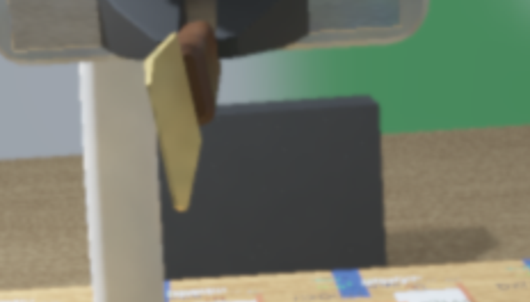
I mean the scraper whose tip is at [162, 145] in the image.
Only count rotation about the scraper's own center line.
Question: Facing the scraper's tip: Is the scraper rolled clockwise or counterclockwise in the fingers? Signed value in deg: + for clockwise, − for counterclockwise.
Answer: -9
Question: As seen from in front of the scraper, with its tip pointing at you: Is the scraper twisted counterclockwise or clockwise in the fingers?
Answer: counterclockwise
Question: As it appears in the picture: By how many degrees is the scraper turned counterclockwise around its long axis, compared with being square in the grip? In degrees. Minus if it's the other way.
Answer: 9
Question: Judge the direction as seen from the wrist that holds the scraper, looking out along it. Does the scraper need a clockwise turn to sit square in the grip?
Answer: no
